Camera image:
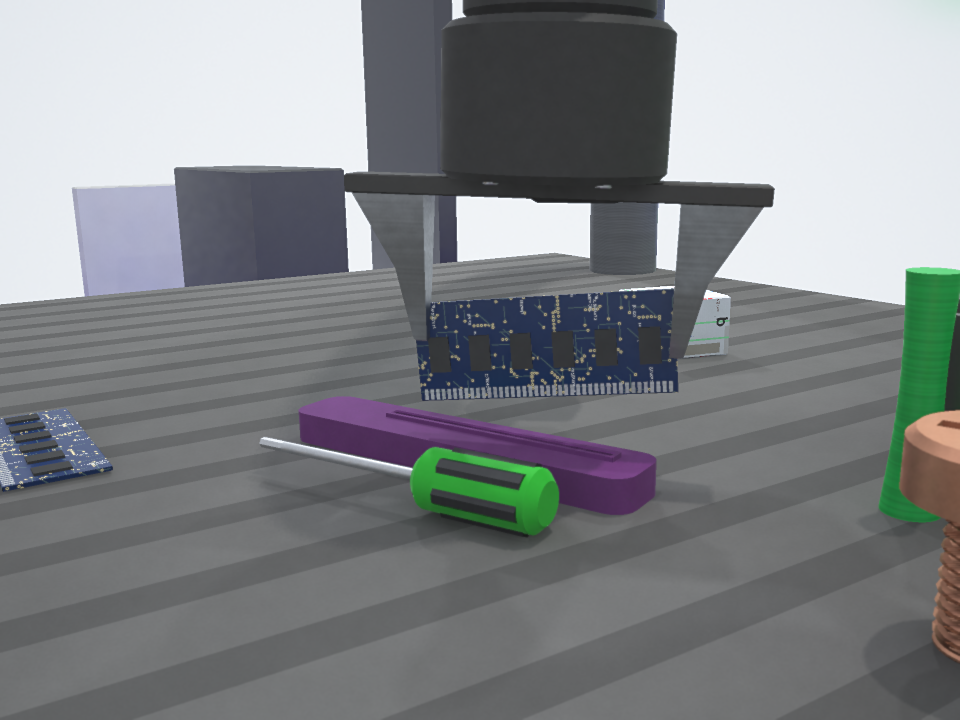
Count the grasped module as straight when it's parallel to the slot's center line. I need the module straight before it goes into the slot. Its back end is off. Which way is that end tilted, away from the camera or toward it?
Away from the camera.

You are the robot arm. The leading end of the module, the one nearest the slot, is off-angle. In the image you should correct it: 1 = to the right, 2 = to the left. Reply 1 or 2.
2

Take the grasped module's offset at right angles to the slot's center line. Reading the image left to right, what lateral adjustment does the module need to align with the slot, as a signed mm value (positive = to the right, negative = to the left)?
-17 mm

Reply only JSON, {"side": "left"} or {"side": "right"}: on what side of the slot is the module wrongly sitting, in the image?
{"side": "right"}

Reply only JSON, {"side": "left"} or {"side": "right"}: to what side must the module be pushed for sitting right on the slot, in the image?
{"side": "left"}
